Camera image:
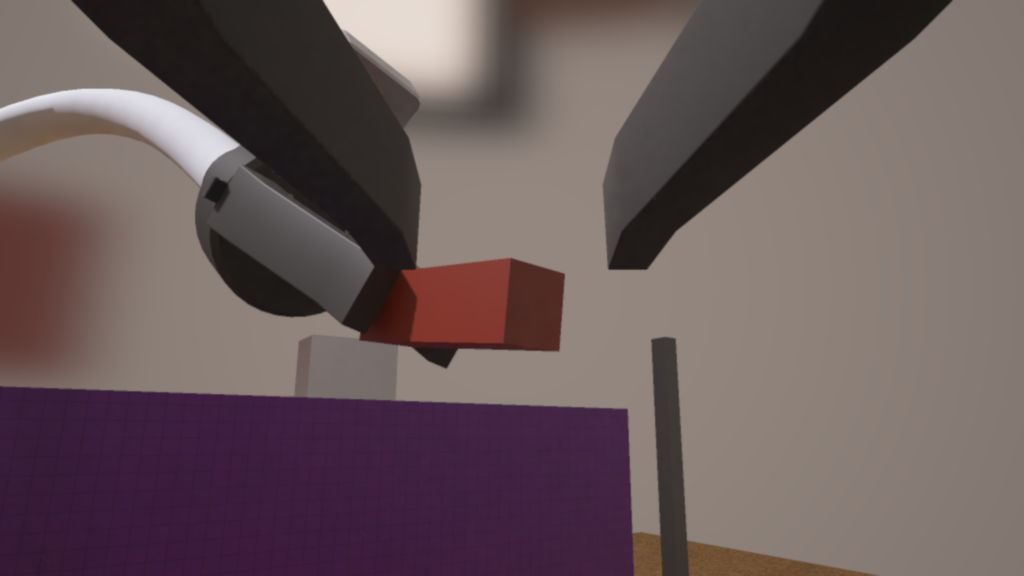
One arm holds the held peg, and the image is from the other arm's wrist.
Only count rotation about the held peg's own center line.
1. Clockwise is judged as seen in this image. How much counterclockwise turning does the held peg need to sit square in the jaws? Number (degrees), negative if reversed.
-13
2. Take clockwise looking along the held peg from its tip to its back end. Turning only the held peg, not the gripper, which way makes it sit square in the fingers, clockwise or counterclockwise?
clockwise
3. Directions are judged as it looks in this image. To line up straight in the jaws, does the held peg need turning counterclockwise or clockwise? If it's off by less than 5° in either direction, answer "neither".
clockwise
